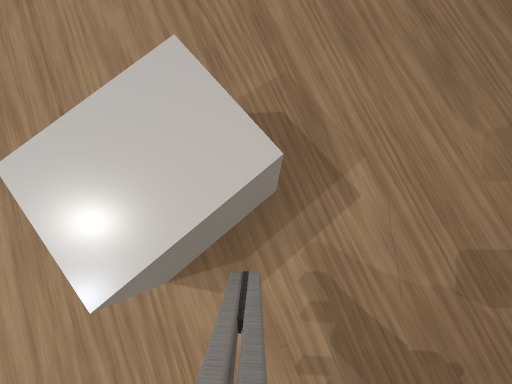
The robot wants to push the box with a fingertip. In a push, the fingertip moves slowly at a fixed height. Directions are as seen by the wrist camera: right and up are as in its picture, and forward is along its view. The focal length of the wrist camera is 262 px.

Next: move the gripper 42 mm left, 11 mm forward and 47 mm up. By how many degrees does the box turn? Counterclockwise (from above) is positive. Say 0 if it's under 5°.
0

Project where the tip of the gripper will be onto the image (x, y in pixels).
(172, 189)

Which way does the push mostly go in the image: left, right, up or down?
up

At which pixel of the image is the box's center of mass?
(169, 181)

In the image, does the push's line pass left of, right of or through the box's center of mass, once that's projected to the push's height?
Through it

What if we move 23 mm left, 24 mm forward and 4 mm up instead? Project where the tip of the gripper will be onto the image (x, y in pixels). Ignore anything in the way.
(209, 258)

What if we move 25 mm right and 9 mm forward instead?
(290, 272)
